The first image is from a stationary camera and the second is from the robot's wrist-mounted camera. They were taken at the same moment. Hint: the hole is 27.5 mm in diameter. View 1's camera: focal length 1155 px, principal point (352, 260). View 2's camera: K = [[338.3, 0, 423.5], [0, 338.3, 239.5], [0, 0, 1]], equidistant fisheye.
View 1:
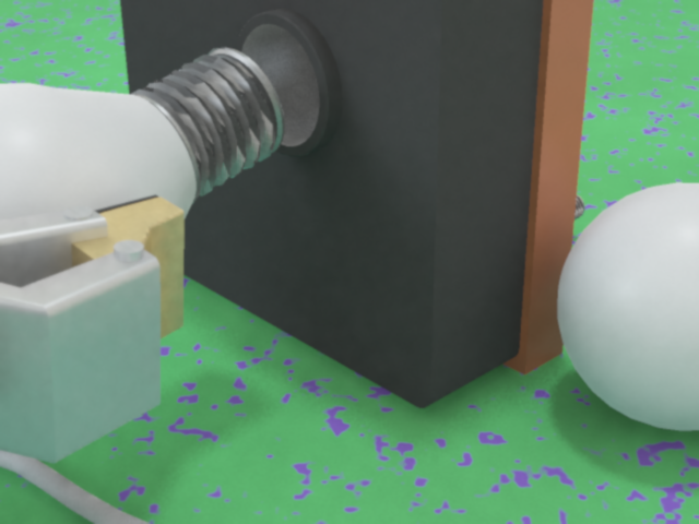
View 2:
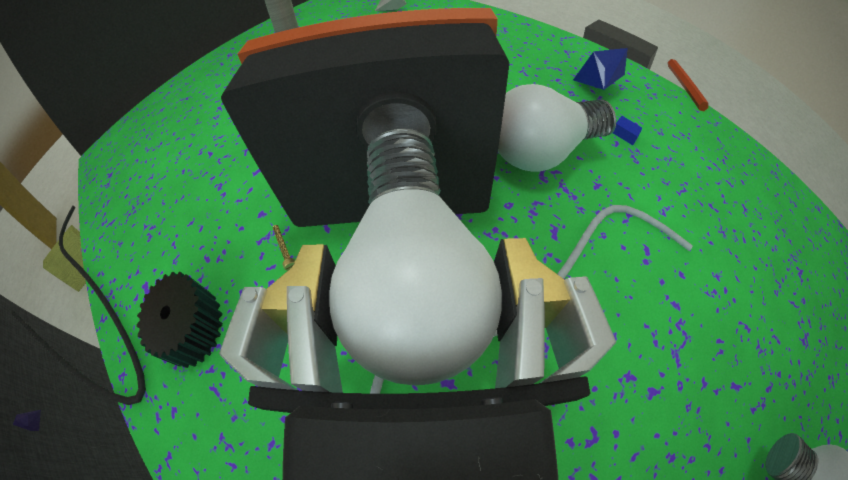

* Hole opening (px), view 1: (278, 86)
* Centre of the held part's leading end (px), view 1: (246, 100)
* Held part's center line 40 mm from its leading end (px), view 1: (98, 184)
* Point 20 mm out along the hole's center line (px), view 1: (205, 107)
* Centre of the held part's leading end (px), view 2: (399, 148)
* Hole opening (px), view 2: (396, 130)
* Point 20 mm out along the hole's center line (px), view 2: (396, 165)
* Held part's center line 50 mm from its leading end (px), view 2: (412, 274)
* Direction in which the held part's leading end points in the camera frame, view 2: [-0.11, -0.93, 0.36]
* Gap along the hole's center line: 10.1 mm
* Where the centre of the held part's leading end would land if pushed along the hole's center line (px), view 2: (399, 131)
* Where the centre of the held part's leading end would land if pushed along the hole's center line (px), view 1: (282, 90)

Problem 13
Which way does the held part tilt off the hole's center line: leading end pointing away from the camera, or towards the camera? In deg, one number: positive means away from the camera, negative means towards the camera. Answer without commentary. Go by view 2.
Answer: -10

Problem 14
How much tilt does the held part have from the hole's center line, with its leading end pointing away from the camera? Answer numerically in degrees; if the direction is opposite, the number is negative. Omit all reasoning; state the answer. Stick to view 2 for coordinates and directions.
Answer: -10

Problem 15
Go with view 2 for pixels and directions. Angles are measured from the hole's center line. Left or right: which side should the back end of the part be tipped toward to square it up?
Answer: Left

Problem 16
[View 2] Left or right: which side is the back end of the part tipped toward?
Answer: Right

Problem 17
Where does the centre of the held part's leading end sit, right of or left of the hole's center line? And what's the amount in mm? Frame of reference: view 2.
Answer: Right, 1.4 mm

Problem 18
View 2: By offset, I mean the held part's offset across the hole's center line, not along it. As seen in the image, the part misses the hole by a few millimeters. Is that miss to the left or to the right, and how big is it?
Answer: To the right, 1.4 mm

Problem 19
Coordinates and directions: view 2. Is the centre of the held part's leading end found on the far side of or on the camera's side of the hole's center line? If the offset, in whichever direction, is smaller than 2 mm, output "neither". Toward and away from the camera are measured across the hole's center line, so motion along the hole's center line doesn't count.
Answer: neither

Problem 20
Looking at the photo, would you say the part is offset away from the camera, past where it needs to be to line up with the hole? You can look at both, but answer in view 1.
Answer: No

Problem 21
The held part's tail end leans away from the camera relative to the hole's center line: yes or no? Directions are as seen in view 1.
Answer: Yes

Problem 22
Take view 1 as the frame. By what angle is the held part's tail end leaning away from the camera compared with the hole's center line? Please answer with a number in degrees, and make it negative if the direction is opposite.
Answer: 2
